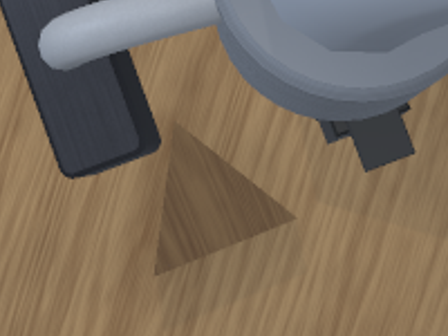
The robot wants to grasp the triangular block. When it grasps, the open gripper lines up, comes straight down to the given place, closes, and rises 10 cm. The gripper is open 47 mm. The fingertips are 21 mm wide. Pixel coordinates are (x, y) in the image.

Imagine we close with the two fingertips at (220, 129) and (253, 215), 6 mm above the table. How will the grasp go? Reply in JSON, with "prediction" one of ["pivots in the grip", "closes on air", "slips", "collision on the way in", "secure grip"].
{"prediction": "collision on the way in"}
